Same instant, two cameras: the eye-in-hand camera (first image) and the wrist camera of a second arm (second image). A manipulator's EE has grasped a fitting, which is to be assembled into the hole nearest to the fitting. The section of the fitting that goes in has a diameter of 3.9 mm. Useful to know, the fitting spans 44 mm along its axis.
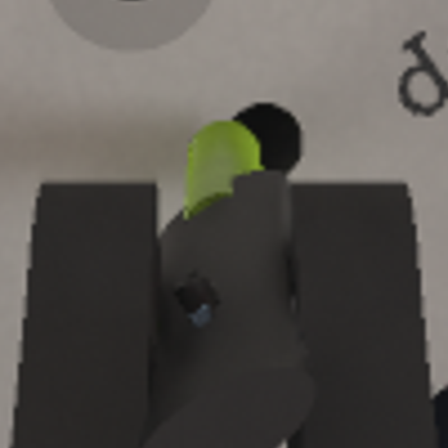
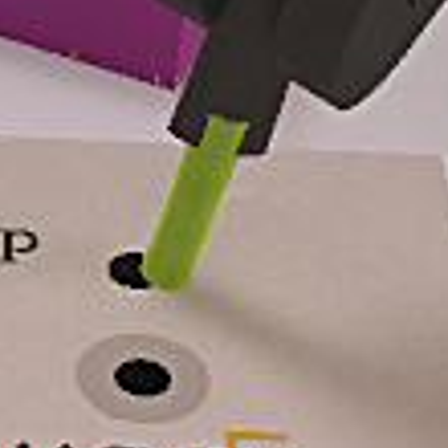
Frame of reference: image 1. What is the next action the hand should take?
Swing the fitting's back end 9.8° right and 2.8° up in the image, pivoting on its tip. Move the fitting 2 mm right and 1 mm up in the image. Then slide it straight in.
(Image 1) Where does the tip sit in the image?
(223, 155)
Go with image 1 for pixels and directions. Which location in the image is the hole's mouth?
(263, 143)
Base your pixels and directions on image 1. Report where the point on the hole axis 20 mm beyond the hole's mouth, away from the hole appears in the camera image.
(344, 217)
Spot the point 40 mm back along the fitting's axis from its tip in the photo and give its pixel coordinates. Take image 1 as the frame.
(223, 399)
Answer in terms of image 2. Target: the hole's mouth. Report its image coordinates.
(136, 270)
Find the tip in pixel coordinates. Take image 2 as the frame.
(165, 274)
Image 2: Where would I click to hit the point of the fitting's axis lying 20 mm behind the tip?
(245, 64)
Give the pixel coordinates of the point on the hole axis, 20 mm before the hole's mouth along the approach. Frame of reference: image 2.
(165, 46)
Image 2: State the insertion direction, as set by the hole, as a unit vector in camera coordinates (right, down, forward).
[-0.02, 0.71, 0.71]
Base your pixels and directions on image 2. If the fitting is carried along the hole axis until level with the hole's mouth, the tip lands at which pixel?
(164, 279)
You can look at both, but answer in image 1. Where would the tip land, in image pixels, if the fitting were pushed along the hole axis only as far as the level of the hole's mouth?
(222, 154)
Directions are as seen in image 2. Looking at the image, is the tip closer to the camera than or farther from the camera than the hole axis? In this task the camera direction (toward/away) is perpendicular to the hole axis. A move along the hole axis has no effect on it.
closer
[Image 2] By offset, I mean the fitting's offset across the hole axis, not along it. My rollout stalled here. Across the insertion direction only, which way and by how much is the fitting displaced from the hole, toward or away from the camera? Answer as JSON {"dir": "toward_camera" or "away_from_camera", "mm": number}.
{"dir": "toward_camera", "mm": 1}
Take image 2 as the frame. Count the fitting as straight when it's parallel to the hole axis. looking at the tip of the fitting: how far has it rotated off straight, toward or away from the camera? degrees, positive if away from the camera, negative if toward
+2.2°
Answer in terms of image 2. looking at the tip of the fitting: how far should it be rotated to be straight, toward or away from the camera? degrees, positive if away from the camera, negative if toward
-2.2°
